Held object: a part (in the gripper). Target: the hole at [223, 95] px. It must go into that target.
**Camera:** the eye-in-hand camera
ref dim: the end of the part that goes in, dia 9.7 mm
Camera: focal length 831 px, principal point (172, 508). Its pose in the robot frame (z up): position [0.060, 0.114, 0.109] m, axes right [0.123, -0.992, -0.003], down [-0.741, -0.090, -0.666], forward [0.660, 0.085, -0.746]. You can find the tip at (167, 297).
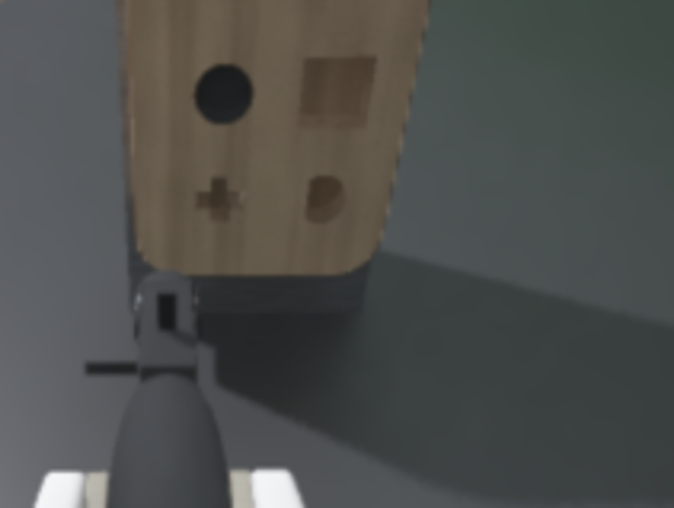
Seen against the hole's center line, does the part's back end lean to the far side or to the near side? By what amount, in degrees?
Near side, 3 deg

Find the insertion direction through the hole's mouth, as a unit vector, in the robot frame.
[0.99, 0.13, 0.00]

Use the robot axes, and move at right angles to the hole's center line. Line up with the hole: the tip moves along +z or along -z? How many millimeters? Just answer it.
+z, 9.3 mm

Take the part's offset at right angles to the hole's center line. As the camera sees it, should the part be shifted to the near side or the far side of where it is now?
the near side

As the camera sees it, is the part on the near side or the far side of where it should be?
the far side

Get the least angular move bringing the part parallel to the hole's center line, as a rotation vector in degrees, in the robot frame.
[0, -3, 0]

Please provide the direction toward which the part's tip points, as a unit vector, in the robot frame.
[0.99, 0.13, -0.05]

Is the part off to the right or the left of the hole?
It's off to the left.

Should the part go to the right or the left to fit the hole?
It should go to the right.

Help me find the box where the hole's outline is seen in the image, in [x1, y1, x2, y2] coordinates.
[194, 63, 253, 125]

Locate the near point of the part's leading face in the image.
(164, 269)

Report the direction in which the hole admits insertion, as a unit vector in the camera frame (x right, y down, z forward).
[-0.01, -0.75, 0.67]

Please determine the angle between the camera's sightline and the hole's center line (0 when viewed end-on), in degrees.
22 deg

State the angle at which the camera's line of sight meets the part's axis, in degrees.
31 deg

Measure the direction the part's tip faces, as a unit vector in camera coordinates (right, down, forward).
[-0.01, -0.71, 0.70]

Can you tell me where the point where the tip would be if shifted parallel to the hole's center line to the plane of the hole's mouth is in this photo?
(166, 145)
